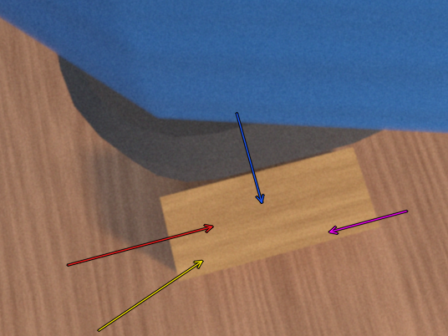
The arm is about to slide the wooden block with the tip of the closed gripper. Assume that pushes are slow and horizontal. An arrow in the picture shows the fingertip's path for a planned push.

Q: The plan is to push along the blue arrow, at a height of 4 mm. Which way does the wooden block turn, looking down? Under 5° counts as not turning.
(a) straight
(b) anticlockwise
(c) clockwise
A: a
